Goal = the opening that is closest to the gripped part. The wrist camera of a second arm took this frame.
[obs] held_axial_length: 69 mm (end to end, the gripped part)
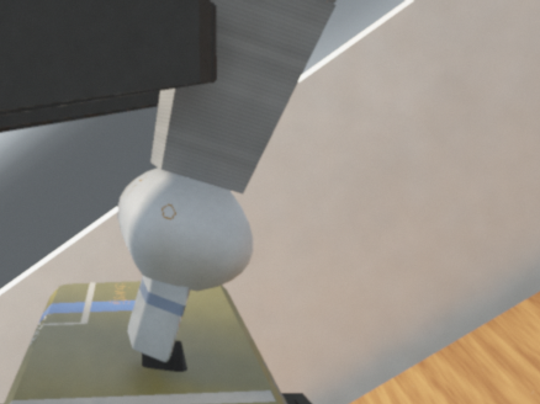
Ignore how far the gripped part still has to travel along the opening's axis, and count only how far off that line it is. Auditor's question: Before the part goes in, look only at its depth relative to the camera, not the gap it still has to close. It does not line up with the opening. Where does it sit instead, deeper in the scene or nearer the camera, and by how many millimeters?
Nearer the camera, 2.9 mm

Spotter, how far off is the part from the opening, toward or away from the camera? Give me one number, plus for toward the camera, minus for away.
+2.9 mm

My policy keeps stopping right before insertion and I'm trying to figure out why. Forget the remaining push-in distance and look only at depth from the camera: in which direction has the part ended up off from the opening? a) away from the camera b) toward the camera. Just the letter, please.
b

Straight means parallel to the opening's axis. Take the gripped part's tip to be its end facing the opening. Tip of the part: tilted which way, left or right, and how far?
18° to the left

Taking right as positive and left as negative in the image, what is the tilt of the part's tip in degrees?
-18°

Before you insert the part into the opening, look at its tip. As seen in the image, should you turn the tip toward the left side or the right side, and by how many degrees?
The right side, 18 degrees

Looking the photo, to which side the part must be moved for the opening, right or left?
Right
